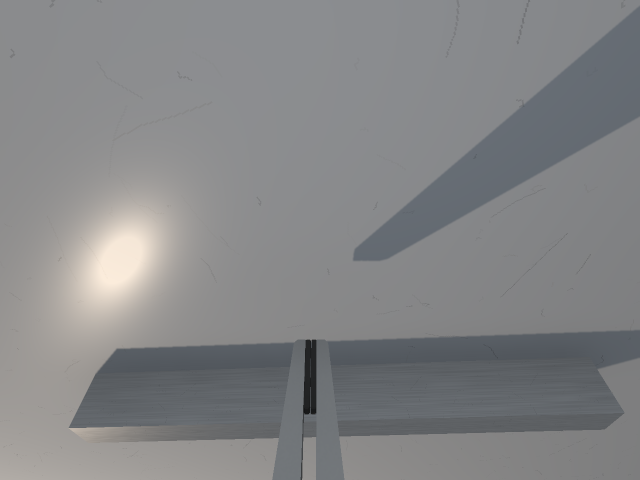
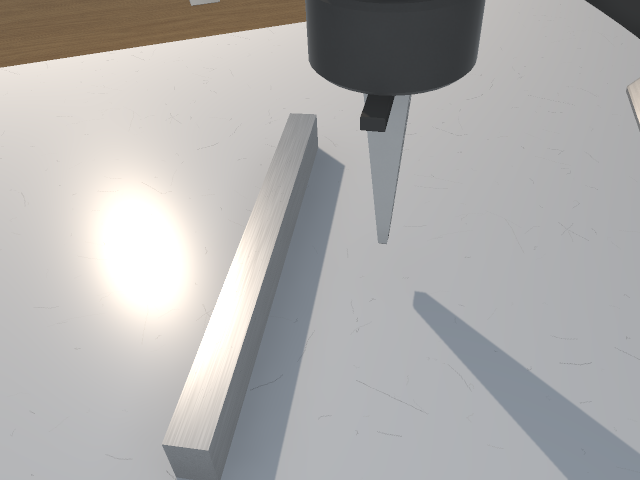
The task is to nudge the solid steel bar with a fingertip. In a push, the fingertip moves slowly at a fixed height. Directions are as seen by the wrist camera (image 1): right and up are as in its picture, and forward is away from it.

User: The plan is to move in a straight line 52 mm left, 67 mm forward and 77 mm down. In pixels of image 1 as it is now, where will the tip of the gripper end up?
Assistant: (221, 443)

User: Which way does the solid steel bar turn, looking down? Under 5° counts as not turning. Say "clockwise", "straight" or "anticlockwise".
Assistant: anticlockwise
